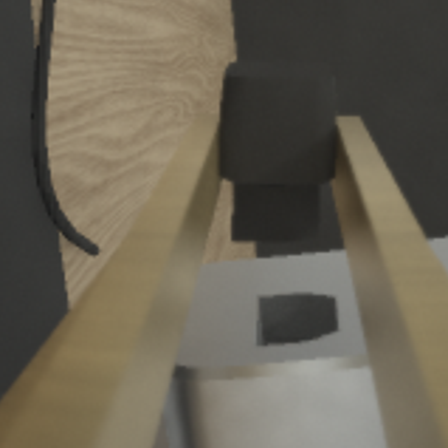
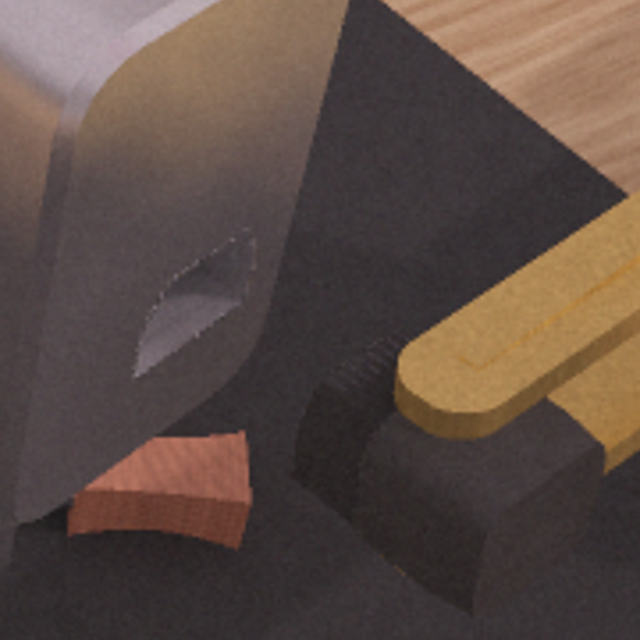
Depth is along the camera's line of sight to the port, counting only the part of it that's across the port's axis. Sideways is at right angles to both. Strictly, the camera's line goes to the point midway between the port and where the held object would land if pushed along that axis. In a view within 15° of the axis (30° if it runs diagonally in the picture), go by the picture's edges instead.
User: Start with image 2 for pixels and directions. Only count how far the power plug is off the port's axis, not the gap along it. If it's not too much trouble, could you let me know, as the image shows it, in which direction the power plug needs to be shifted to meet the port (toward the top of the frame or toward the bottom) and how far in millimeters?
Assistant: Toward the bottom of the frame, 2.2 mm
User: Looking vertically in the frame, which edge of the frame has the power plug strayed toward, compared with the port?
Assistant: The top edge
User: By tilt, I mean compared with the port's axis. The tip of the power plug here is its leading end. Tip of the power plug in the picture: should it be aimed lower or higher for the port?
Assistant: higher
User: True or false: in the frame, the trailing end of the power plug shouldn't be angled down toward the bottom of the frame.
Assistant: False
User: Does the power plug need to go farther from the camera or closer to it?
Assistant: Closer to the camera, by 4.3 mm.
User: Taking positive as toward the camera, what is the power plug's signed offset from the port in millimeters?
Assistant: -4.3 mm
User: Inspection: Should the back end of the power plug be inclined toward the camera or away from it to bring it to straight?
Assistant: The back end should be inclined 7° away from the camera.
